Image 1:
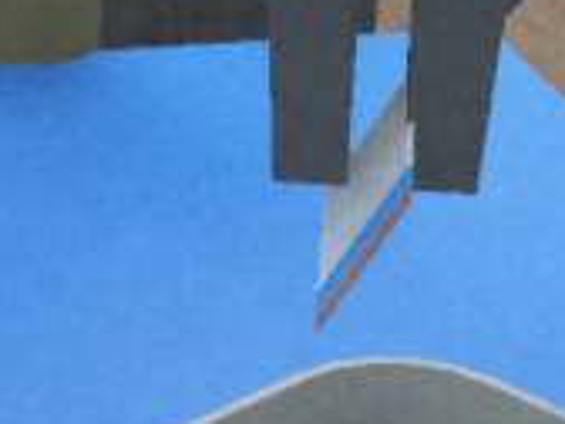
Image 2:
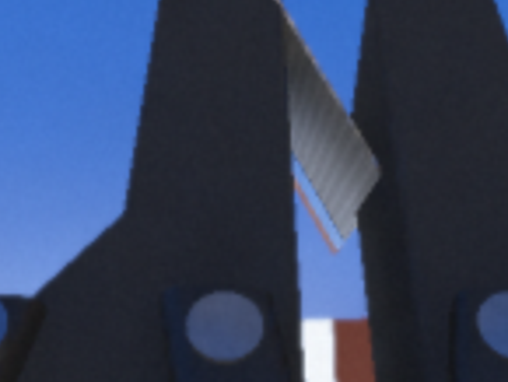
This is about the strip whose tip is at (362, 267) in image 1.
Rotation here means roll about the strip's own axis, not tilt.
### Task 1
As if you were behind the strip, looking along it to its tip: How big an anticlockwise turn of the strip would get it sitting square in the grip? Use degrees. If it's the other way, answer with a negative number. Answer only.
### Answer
-28
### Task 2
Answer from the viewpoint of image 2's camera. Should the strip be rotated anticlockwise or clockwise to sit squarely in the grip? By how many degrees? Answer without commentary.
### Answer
28° clockwise
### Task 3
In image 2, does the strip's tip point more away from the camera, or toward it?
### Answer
Away
